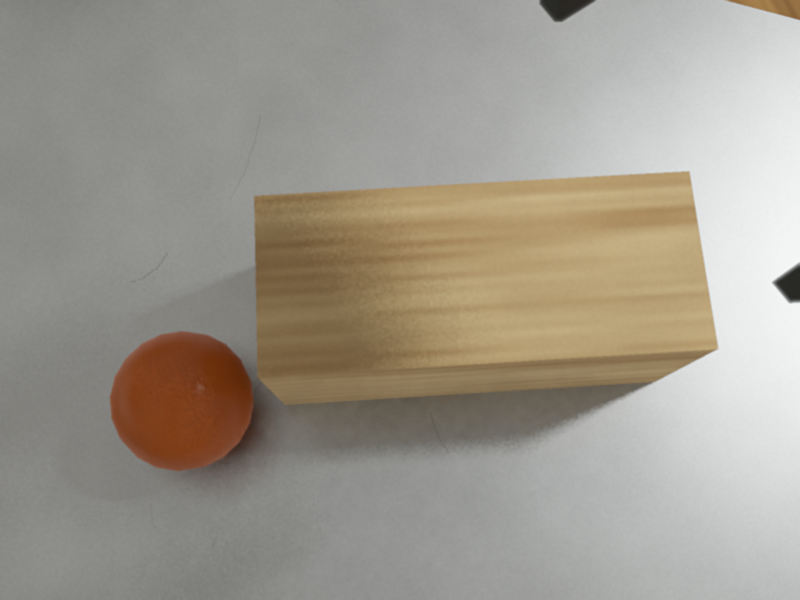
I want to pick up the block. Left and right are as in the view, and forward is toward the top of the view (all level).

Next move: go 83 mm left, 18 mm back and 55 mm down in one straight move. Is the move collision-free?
Yes
